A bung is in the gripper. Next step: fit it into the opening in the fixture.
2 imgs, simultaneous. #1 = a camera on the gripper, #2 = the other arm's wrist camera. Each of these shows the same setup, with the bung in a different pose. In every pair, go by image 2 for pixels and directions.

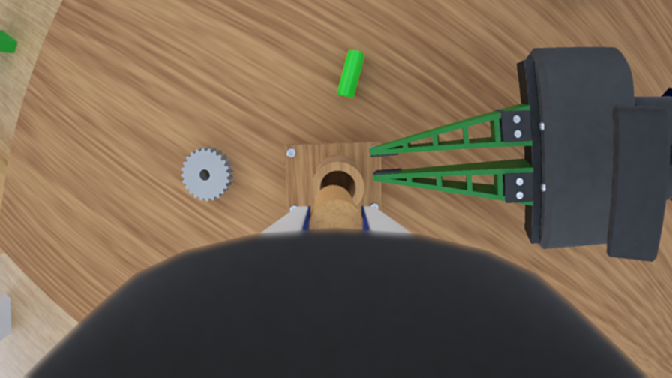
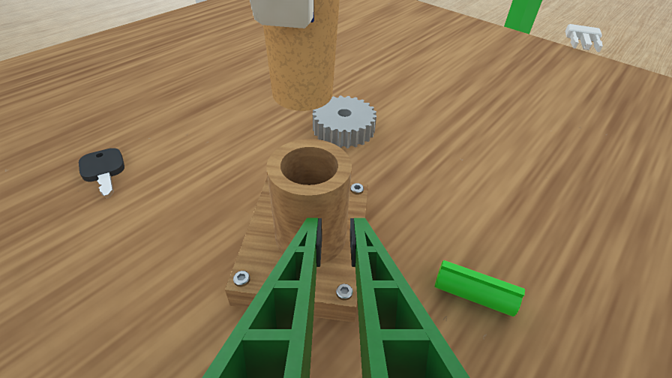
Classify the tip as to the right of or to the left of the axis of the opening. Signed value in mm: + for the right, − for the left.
-1.7
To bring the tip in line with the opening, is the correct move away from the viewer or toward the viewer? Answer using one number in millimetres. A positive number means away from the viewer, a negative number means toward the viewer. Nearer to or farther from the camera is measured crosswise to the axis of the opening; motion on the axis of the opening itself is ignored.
-3.0
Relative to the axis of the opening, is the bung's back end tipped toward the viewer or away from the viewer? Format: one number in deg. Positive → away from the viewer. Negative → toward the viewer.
-2.4
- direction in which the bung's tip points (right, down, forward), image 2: [-0.04, 0.68, 0.73]
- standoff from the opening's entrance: 29.3 mm

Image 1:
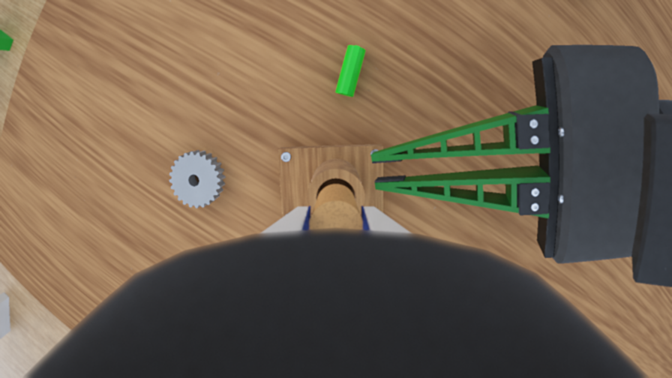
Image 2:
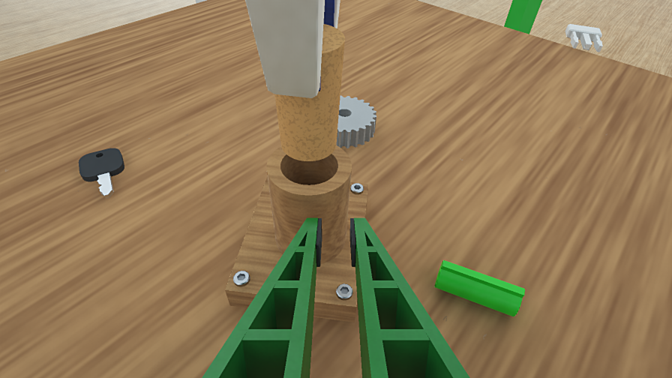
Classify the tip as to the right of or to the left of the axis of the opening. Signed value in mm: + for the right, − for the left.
0.0
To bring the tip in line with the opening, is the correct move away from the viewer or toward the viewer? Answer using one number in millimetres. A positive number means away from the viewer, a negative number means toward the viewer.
0.0
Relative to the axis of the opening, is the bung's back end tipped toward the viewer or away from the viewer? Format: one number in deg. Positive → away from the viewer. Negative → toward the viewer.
0.0
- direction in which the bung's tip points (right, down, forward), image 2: [-0.03, 0.71, 0.70]
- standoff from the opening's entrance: 10.4 mm

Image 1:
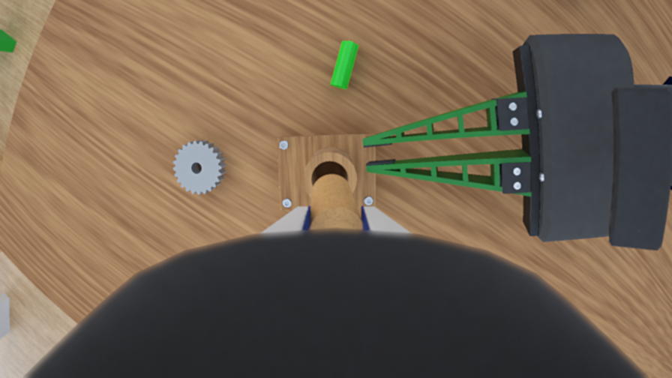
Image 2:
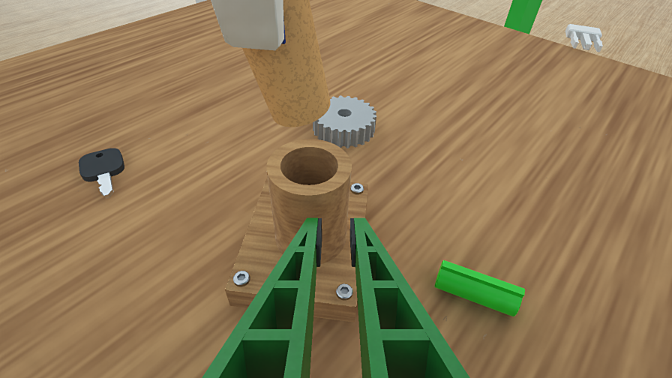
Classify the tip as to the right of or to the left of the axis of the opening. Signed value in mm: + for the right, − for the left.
-2.3
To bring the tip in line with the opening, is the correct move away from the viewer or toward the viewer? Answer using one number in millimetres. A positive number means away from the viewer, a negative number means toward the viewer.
0.9
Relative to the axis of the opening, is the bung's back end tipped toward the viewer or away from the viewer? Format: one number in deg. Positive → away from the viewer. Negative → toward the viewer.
-1.0
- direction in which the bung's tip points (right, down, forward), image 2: [0.20, 0.67, 0.71]
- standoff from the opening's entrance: 26.0 mm

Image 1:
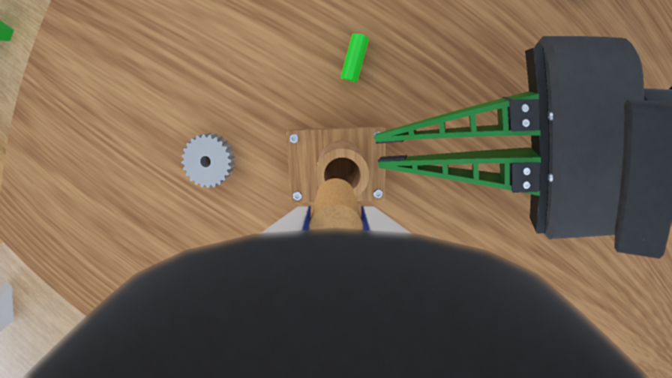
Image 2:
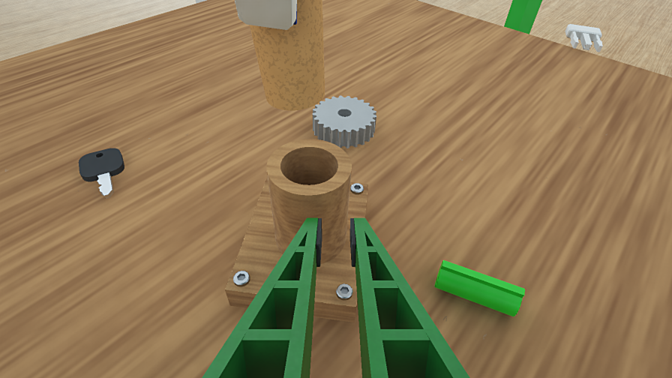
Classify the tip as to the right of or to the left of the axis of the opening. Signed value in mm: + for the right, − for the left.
-4.1
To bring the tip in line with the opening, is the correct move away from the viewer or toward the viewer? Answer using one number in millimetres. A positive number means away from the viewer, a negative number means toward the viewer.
-5.0
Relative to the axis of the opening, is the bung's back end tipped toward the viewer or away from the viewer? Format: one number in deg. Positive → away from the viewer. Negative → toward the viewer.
0.8
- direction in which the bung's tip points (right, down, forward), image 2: [0.04, 0.72, 0.70]
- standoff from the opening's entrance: 27.7 mm
